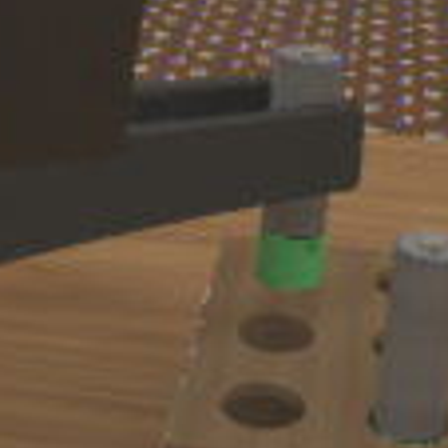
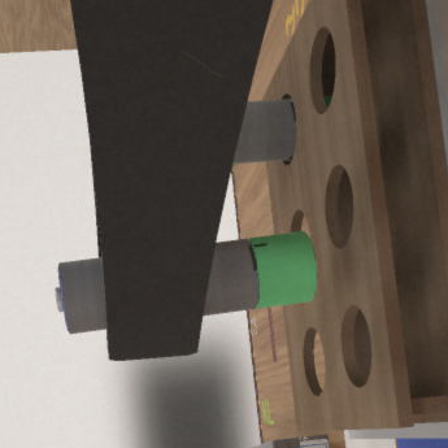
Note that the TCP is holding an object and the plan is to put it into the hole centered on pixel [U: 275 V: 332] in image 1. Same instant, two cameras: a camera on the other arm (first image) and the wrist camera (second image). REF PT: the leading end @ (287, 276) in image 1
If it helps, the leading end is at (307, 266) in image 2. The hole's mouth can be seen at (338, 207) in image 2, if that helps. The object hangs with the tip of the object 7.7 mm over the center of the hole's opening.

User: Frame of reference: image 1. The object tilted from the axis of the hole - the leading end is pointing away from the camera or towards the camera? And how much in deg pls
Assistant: towards, 2°

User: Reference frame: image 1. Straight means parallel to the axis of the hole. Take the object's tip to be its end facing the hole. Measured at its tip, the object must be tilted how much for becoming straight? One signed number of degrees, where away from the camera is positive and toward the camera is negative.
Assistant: +2°

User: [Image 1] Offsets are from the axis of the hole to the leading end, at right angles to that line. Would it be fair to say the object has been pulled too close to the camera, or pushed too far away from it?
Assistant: pushed

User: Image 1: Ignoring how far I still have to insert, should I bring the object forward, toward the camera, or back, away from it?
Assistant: I should bring it forward.
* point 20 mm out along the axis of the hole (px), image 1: (282, 248)
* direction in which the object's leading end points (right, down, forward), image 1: [-0.03, 0.91, 0.41]
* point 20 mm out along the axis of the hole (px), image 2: (243, 214)
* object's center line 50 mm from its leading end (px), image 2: (63, 298)
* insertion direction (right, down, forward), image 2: [0.99, -0.10, 0.10]
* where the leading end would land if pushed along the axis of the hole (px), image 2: (343, 263)
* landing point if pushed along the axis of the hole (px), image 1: (284, 307)
